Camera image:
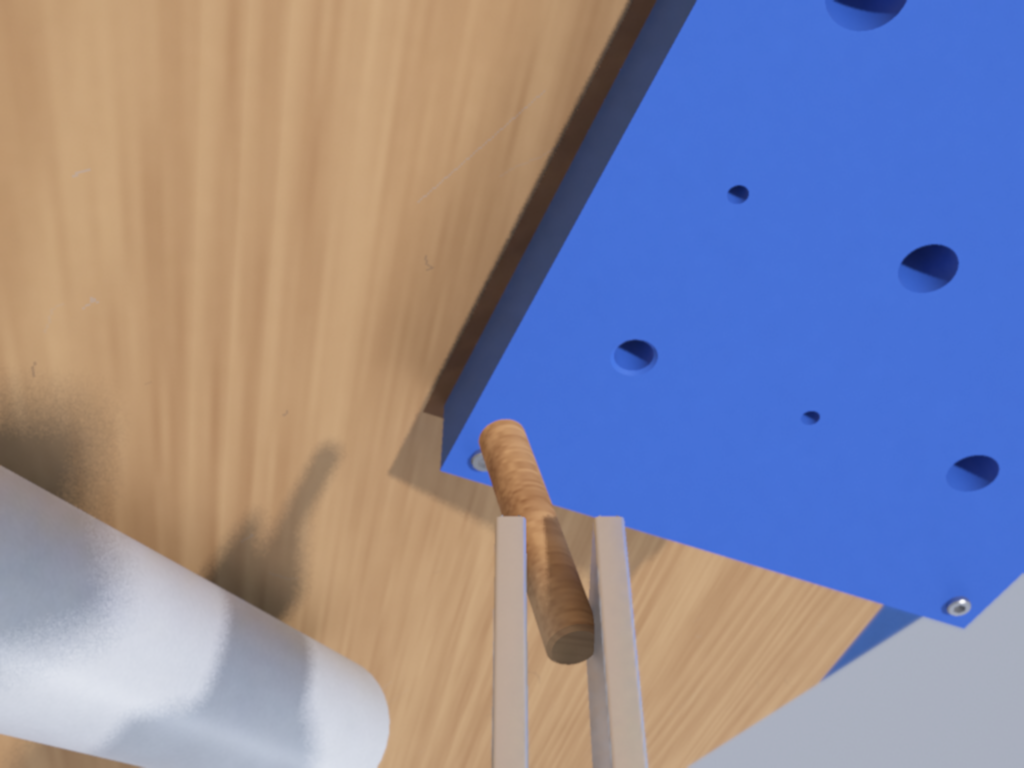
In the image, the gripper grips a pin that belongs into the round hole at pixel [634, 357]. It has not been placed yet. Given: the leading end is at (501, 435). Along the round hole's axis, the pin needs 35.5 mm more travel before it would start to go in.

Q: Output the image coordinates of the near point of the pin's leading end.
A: (499, 420)

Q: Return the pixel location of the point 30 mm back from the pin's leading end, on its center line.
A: (565, 619)

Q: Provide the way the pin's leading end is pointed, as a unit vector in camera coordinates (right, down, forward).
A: [-0.22, -0.58, 0.79]

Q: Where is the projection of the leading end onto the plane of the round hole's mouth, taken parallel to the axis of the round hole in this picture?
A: (502, 264)

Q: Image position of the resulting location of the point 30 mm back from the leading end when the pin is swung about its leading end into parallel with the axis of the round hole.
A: (498, 640)

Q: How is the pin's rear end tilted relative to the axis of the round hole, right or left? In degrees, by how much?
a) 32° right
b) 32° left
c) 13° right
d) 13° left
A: c

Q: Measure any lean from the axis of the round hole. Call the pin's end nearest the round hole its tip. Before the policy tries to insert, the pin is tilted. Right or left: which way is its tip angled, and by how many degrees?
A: Left, 13 degrees

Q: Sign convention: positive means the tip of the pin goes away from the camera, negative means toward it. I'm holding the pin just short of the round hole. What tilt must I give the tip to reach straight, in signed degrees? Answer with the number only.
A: -3

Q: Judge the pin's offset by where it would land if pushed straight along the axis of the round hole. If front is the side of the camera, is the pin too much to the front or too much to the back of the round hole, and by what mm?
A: Too much to the front, 18.4 mm.

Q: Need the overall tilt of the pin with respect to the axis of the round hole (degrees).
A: 13°
